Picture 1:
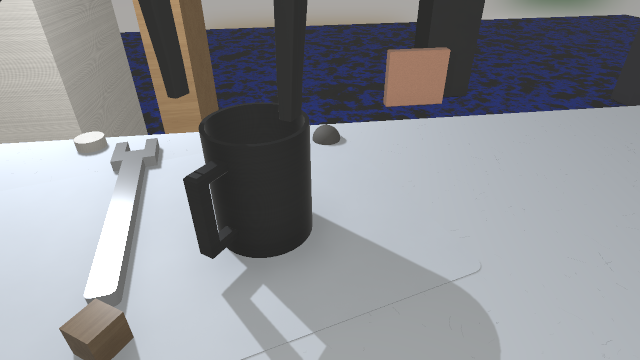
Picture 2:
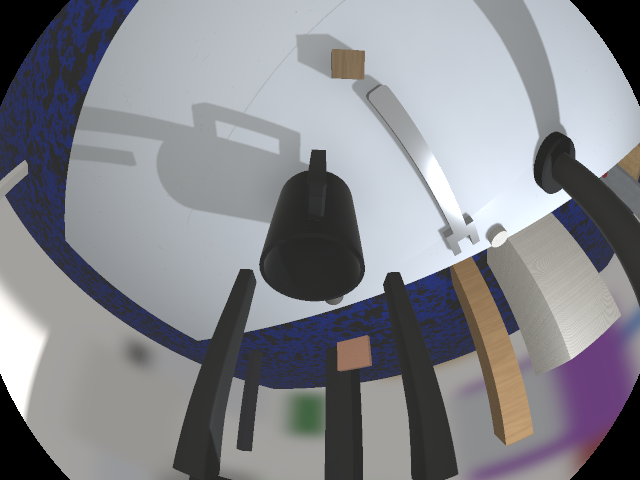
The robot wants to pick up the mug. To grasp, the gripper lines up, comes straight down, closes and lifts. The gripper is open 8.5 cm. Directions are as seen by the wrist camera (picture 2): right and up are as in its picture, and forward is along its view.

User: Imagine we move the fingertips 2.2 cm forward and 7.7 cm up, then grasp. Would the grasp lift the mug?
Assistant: Yes.

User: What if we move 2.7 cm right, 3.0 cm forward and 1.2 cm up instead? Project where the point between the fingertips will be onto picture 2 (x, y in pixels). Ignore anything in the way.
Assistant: [355, 255]

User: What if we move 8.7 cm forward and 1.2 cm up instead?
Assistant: [319, 252]
